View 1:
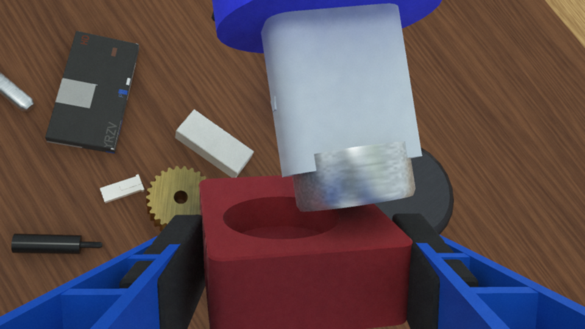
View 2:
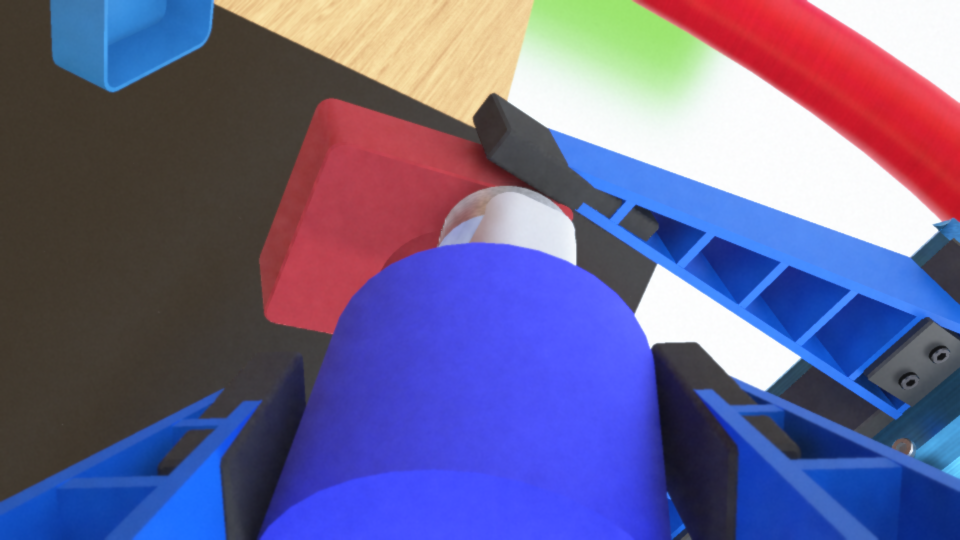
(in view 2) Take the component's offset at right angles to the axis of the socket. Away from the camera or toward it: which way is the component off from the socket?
toward
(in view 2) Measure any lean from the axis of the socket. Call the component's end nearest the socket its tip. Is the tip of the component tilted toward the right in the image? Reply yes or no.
yes
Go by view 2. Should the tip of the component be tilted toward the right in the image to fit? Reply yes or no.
no
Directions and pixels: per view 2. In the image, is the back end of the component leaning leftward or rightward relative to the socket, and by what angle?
Leftward, 18°
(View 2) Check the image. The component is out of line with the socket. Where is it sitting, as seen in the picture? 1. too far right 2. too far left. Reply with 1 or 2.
1
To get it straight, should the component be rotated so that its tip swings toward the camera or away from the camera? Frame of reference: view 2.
Toward the camera
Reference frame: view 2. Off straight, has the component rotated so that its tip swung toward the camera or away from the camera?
Away from the camera
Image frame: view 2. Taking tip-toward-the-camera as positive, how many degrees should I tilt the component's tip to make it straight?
10 degrees
